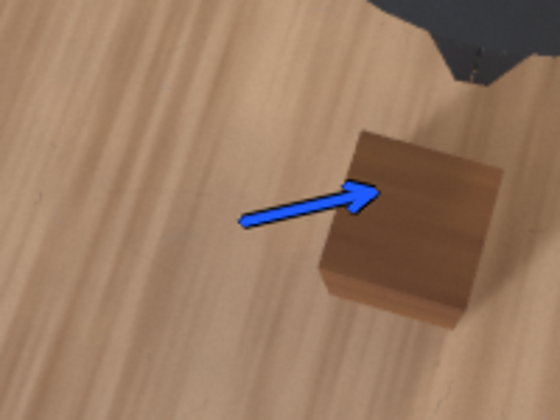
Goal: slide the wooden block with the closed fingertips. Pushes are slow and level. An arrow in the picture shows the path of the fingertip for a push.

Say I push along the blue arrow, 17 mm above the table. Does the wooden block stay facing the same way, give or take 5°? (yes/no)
no
